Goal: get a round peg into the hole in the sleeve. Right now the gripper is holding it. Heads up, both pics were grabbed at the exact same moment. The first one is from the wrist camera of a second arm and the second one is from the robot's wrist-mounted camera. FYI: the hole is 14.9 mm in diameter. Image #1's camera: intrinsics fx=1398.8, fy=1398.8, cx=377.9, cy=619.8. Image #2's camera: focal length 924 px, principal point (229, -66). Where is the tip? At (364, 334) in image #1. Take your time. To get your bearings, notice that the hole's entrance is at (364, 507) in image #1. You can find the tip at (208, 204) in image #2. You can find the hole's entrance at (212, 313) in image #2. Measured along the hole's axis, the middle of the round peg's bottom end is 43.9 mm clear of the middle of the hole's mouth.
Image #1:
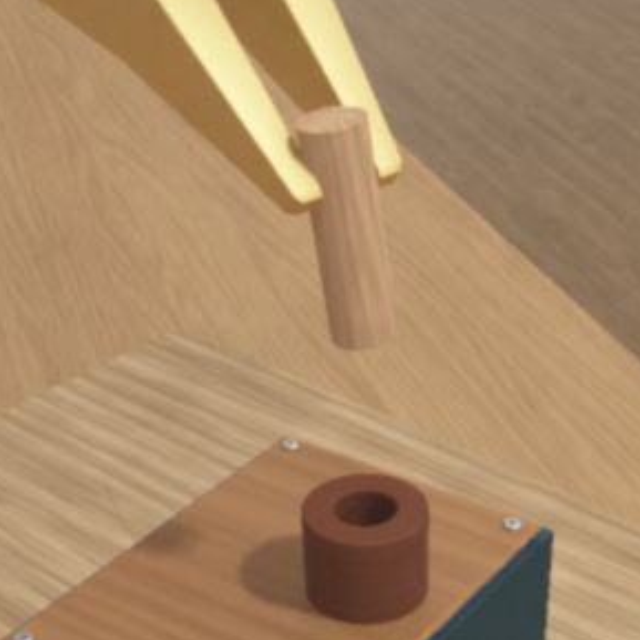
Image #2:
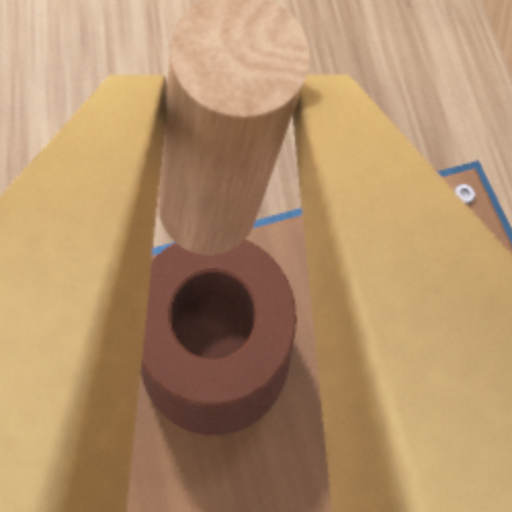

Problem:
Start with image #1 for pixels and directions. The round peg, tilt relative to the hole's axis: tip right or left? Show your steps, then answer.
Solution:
Tip at (364, 334)
30 mm back along its center line: (343, 196)
If it were straight, that would be at (361, 195)
The difference has a component of 17.8 px left
At about 5.1 px/mm, that's 17.8 / 5.1 = 3.5 mm
Its back end leans asin(3.5 / 30) = 7° that way, so its tip points right
Final answer: right
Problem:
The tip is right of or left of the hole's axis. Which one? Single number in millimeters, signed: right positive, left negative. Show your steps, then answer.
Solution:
Tip at (364, 334), hole at (364, 507)
Gap along the axis ≈ 43.9 mm
Pushed straight in, it lands at (368, 509)
Its miss has a component of 3.5 px right
Scale that way ≈ 4.36 px/mm
Offset = 3.5 / 4.36 = 0.8 mm
Final answer: 0.8
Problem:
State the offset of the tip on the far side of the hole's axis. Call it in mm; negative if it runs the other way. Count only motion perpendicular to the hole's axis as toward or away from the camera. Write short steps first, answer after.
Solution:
Image #1: tip at (364, 334), hole at (364, 507)
Image #2: tip at (208, 204), hole at (212, 313)
Let g be the gap along the axis, d the offset away from image #1's camera, and s the offset to the right in image #1
s ≈ 0.8 mm
In image #1 it looks 36.0 mm out along the axis: 0.83 g + 0.56 d = 36.0
In image #2 it looks 14.2 mm out along the axis: 0.3 g - 0.71 d + 0.64 s = 14.2
Solving: g = 43.9 mm, d = -0.7 mm
Final answer: -0.7
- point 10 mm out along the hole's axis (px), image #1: (364, 470)
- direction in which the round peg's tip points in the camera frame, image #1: [0.13, 0.78, 0.62]
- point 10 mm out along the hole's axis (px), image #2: (212, 294)
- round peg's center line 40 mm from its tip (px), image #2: (235, 75)
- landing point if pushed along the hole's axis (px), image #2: (212, 306)
